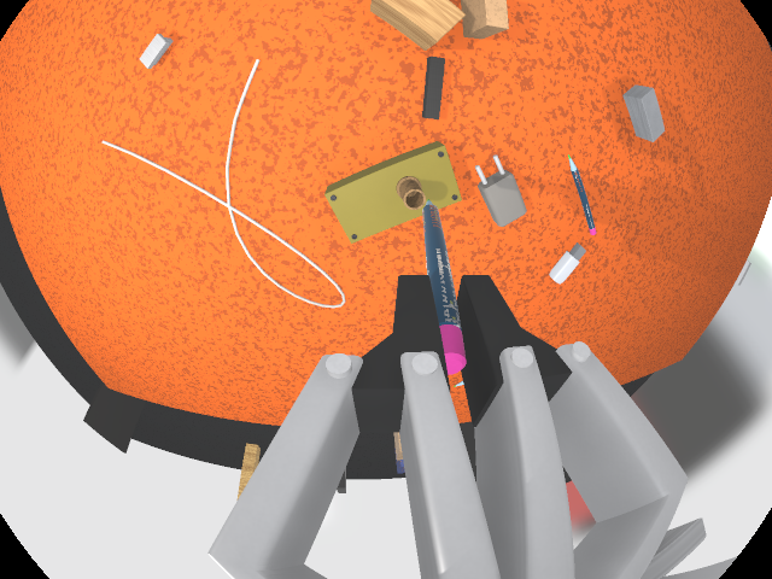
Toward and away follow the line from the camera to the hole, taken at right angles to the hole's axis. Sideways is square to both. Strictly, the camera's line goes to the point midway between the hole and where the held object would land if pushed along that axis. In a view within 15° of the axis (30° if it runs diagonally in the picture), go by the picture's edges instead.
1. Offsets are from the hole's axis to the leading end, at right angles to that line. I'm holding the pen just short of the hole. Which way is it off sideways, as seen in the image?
Right.
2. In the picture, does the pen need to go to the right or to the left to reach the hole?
It needs to go to the left.
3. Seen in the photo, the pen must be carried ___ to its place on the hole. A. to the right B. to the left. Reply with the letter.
B
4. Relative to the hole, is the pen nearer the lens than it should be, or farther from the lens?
Nearer
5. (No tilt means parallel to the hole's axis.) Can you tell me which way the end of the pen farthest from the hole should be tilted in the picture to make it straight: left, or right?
Right
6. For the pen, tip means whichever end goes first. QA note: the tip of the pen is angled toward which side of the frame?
Right
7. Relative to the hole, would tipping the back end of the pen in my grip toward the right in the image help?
Yes
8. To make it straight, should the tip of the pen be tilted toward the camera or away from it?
The tip should be tilted 5° toward the camera.
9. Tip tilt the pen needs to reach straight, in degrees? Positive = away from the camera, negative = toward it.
-5°
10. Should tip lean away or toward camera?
toward
